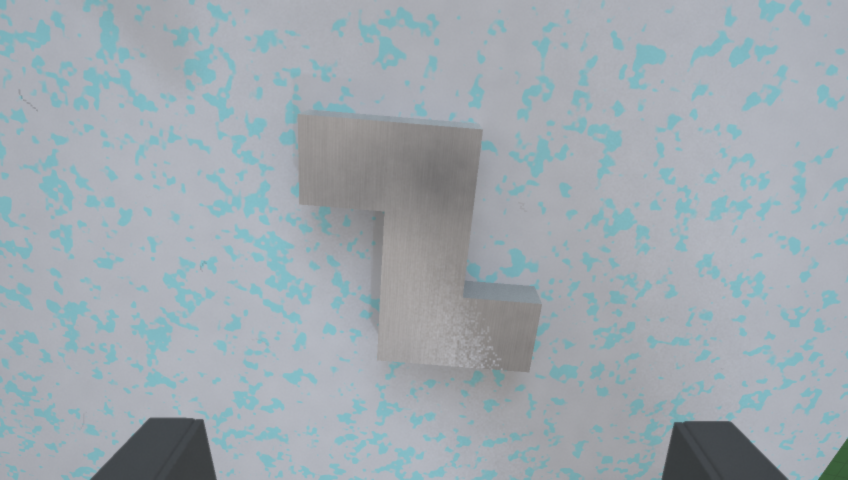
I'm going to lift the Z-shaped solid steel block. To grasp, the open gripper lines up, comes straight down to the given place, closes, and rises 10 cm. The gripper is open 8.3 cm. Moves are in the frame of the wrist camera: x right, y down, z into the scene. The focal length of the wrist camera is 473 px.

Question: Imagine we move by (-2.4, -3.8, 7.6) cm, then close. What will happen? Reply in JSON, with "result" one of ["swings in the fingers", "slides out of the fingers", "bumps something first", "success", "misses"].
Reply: {"result": "success"}
